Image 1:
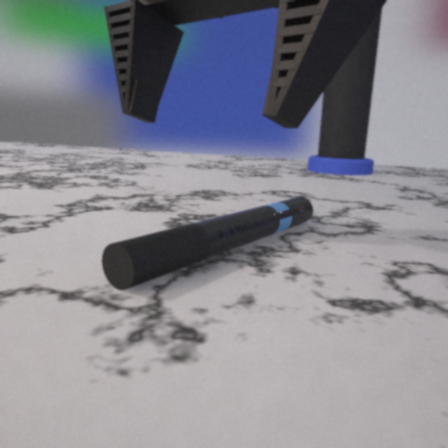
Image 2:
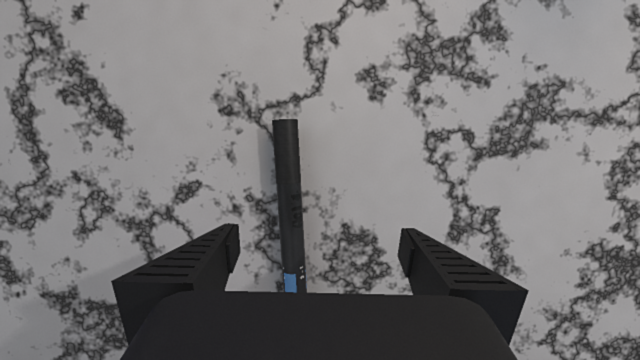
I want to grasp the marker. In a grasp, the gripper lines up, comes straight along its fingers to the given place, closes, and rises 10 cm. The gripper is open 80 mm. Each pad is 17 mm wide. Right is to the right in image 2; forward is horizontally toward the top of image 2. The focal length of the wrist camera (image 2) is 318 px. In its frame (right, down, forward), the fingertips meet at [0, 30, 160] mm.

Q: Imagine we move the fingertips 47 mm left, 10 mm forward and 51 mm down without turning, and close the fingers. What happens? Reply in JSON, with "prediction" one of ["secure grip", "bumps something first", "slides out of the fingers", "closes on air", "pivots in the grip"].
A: {"prediction": "secure grip"}

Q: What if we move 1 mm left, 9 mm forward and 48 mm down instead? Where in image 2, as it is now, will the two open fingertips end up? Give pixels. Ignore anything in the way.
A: [256, 201] and [379, 204]

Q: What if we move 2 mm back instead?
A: [240, 242] and [398, 246]

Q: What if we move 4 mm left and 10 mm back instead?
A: [231, 257] and [389, 261]

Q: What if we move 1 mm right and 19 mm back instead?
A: [242, 274] and [399, 277]

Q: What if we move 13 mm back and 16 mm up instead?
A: [232, 276] and [407, 280]

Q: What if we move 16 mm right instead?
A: [271, 237] and [430, 241]

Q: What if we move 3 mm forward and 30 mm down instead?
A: [251, 217] and [386, 221]
